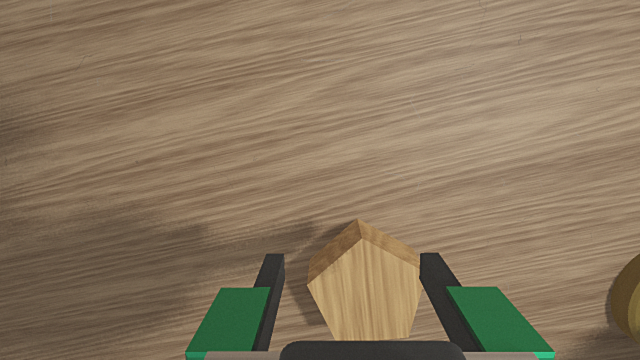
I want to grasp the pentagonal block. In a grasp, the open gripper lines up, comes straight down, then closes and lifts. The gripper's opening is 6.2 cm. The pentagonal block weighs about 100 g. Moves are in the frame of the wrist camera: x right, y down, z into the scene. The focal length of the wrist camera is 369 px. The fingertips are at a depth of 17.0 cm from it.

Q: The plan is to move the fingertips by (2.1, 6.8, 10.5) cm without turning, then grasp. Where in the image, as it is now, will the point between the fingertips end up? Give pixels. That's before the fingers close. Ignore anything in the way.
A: (367, 324)

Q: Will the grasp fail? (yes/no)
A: no

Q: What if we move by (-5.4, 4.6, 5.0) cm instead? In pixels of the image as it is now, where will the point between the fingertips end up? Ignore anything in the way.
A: (254, 324)

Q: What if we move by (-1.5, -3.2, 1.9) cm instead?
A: (319, 194)
